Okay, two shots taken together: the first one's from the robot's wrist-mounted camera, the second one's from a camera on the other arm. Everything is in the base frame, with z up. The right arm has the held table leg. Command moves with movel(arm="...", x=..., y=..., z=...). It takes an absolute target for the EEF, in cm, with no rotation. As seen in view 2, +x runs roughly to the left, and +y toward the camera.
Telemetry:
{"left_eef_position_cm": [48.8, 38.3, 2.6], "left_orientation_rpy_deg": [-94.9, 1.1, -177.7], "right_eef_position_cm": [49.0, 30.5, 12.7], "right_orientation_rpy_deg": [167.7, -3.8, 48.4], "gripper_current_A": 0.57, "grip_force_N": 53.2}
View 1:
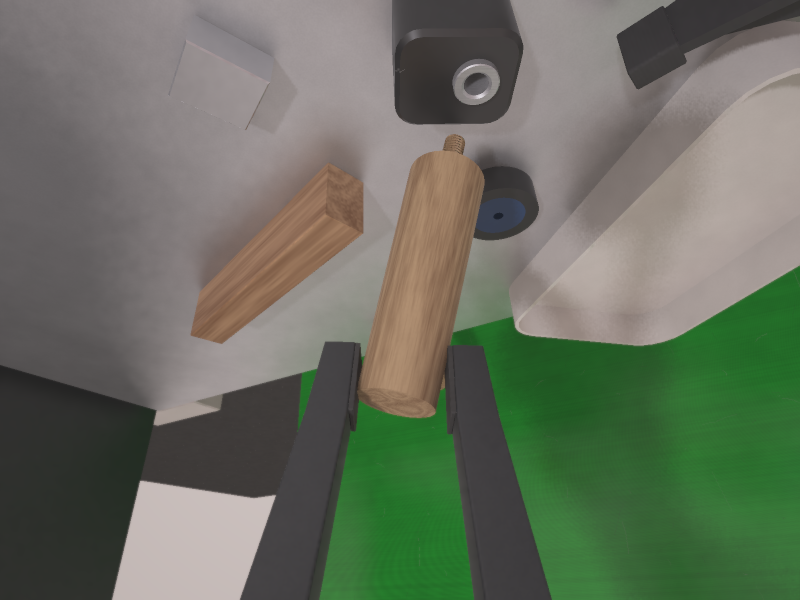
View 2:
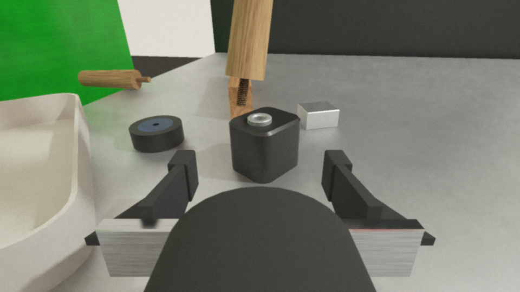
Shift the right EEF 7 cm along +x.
movel(arm="right", x=56.0, y=30.5, z=12.7)
